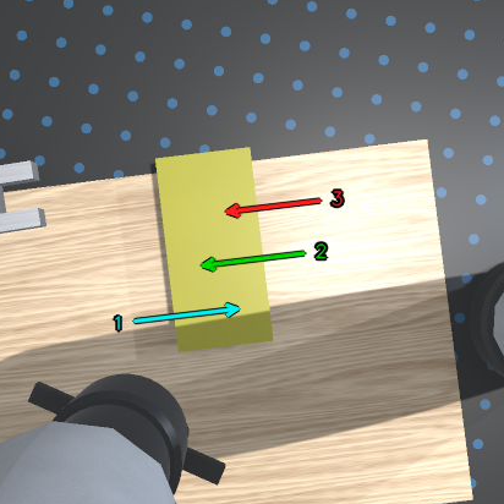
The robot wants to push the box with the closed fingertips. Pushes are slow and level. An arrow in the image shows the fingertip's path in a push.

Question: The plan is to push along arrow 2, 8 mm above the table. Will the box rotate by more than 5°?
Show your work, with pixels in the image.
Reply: The push goes from (303, 253) to (203, 265).
In the image, it goes mostly left.
The center of mass is at (214, 249).
The push's line passes below the center of mass.
Pushing left, below the center of mass, turns it clockwise.
Answer: Yes
